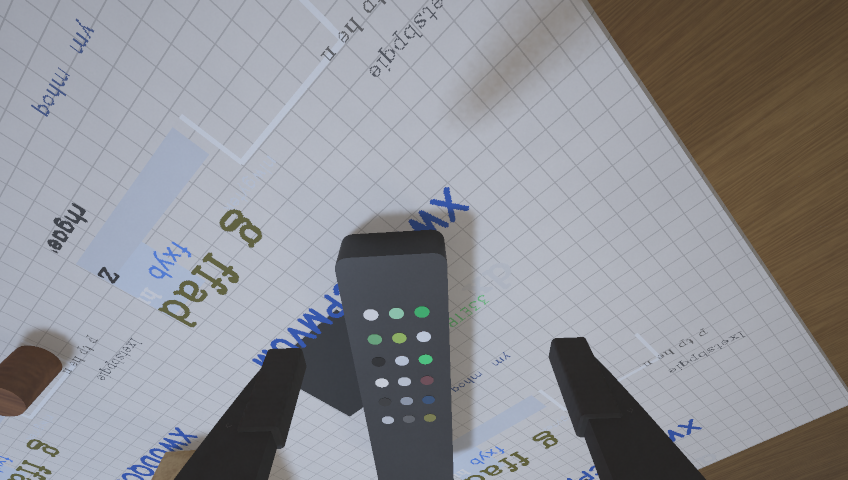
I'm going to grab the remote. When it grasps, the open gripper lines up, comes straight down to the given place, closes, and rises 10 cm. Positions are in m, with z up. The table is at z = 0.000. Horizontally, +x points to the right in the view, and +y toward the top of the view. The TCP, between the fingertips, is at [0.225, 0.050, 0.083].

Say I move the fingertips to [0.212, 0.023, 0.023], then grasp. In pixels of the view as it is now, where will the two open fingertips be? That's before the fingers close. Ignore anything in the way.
[315, 297] and [474, 291]

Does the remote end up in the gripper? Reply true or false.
false

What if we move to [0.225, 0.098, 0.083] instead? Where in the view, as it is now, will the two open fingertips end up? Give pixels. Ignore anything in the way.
[273, 212] and [582, 200]

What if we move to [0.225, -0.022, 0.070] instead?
[338, 457] and [512, 450]

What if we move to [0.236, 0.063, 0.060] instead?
[350, 274] and [571, 266]

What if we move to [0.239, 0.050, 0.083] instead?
[353, 356] and [597, 347]

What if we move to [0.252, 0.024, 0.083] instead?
[400, 411] and [619, 403]

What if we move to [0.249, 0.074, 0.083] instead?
[383, 290] and [655, 280]

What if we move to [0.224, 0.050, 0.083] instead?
[301, 357] and [545, 348]

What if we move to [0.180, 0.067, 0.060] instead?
[170, 266] and [397, 257]
